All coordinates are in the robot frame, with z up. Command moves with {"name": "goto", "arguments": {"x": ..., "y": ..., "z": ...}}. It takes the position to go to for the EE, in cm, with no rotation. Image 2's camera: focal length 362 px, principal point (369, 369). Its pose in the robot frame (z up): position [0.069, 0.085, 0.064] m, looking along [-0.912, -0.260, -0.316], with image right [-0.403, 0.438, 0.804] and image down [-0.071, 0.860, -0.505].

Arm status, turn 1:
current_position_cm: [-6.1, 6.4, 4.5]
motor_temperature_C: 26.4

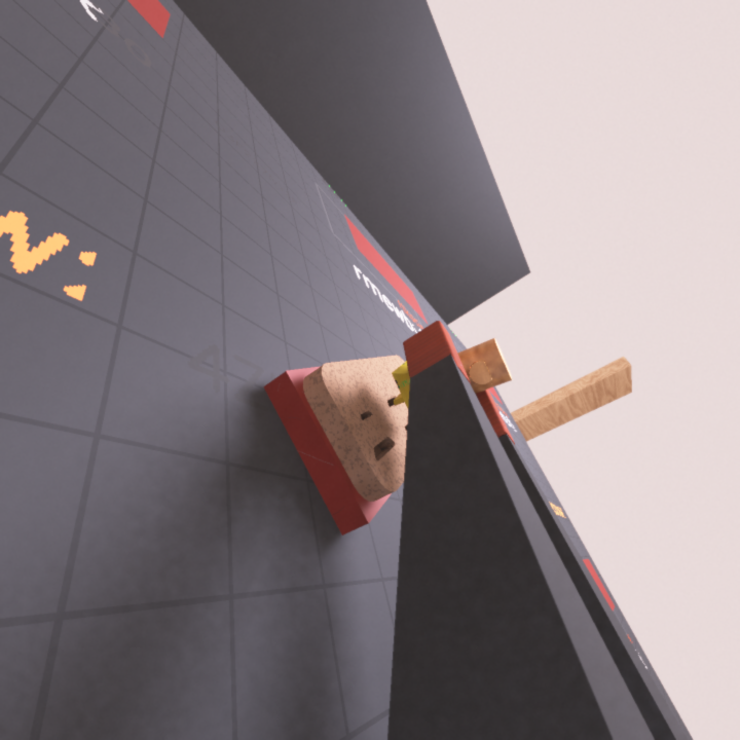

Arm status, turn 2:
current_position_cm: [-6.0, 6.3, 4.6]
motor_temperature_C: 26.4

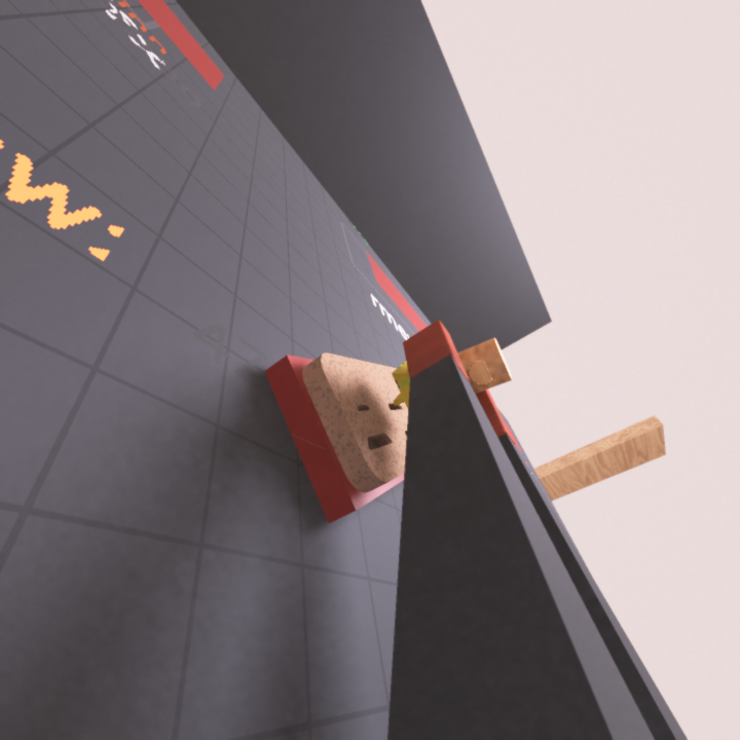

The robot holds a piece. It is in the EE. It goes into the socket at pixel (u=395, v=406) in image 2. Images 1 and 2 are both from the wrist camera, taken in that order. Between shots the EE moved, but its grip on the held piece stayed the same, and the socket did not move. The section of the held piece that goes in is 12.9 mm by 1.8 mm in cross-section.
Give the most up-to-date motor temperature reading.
26.4 C

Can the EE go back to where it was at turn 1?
{"name": "goto", "arguments": {"x": -6.1, "y": 6.4, "z": 4.5}}

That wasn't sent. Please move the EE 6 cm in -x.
{"name": "goto", "arguments": {"x": -12.0, "y": 6.3, "z": 4.6}}
